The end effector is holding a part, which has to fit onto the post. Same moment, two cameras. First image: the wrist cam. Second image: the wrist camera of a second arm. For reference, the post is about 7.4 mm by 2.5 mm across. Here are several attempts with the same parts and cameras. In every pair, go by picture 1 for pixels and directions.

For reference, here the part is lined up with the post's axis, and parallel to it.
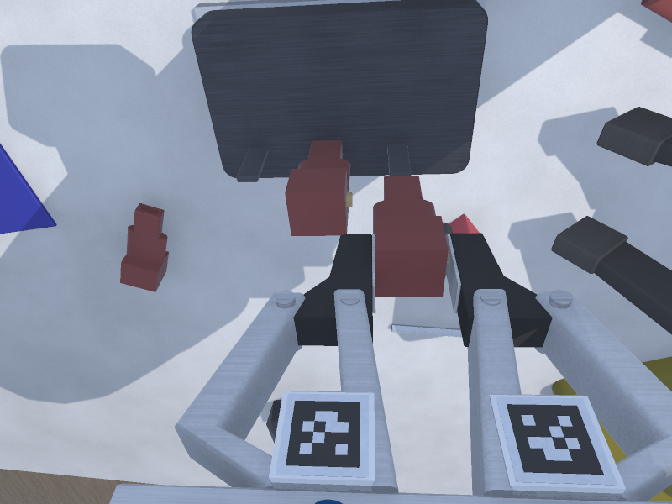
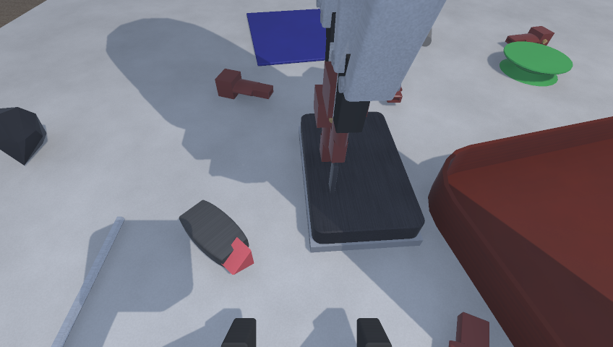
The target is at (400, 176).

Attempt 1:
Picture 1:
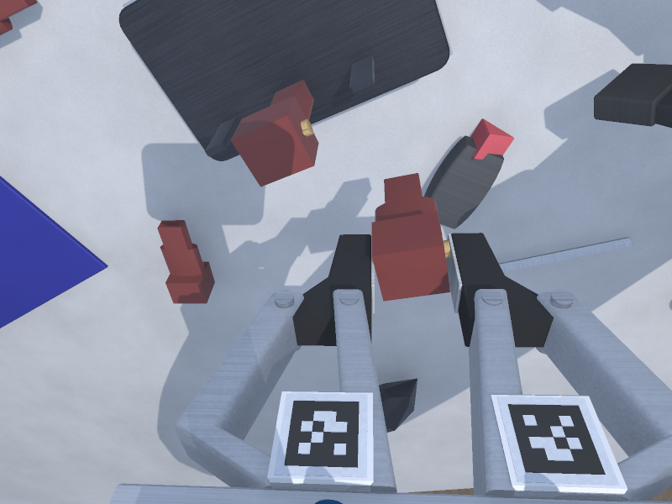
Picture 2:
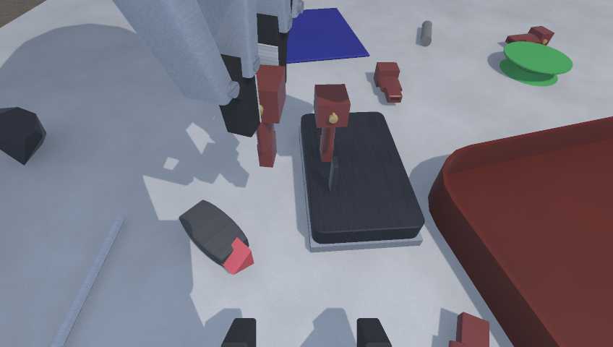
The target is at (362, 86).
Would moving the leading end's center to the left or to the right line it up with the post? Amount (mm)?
Left, 11.2 mm
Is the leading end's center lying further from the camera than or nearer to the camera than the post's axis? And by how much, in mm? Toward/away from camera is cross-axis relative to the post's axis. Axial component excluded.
Further, 32.2 mm

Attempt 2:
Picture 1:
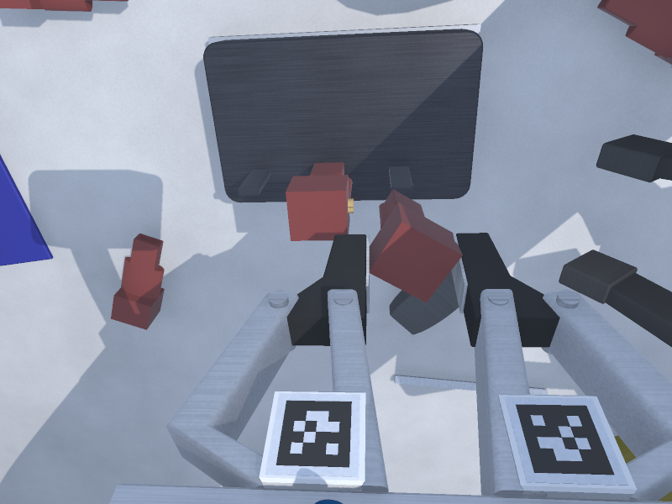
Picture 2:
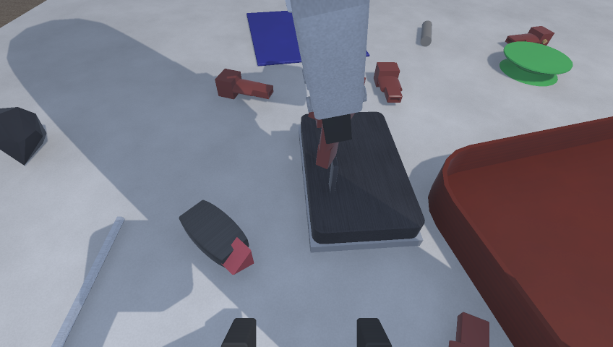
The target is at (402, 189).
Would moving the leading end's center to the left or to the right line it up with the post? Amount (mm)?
Right, 0.8 mm
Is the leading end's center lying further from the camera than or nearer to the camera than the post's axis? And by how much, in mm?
Further, 5.0 mm

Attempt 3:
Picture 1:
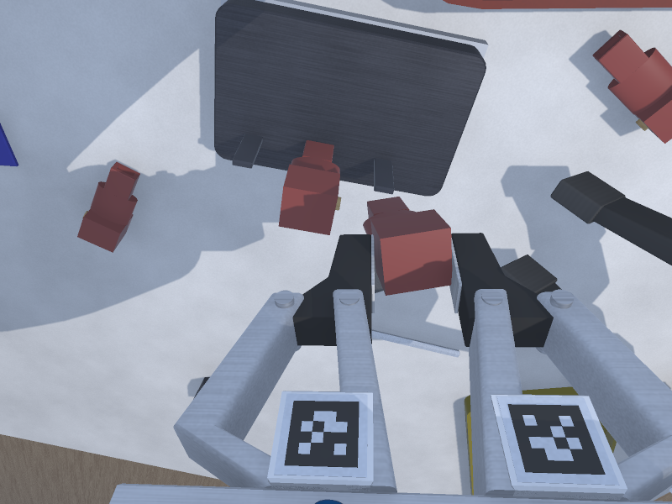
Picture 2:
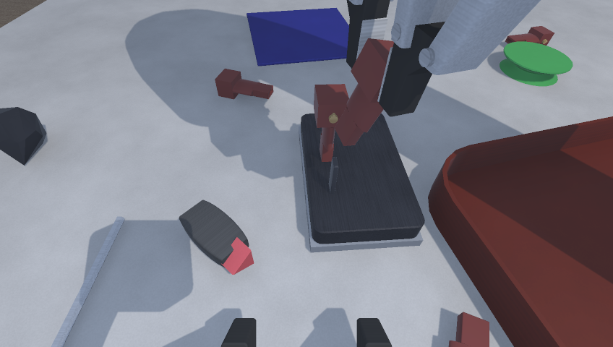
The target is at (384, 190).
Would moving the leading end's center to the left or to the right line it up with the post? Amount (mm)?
Right, 0.3 mm
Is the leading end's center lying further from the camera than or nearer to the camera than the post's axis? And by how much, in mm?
Nearer, 3.1 mm
